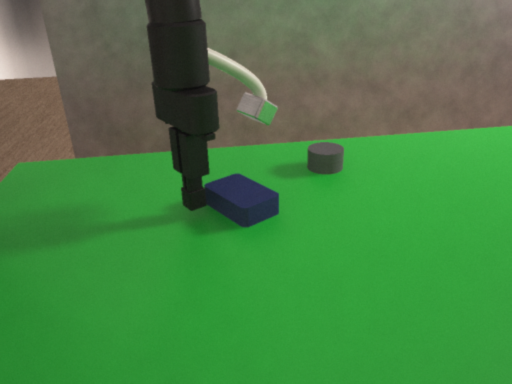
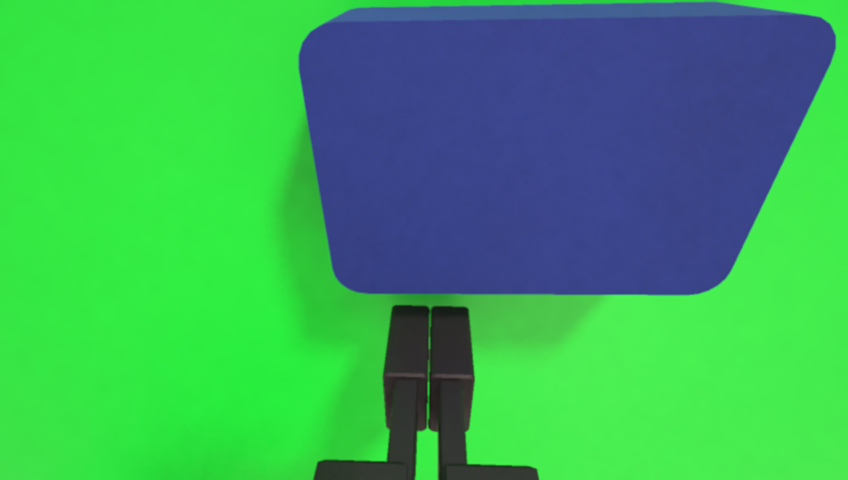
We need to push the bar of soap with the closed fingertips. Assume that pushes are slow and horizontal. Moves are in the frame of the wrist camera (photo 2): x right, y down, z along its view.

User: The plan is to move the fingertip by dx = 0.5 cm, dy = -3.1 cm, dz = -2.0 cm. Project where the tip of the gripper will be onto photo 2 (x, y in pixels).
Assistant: (456, 209)

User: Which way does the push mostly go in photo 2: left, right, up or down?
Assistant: up

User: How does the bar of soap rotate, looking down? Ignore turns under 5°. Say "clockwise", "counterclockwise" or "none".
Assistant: clockwise

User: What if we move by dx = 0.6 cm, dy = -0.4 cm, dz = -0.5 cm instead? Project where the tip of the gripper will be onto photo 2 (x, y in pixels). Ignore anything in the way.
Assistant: (455, 322)
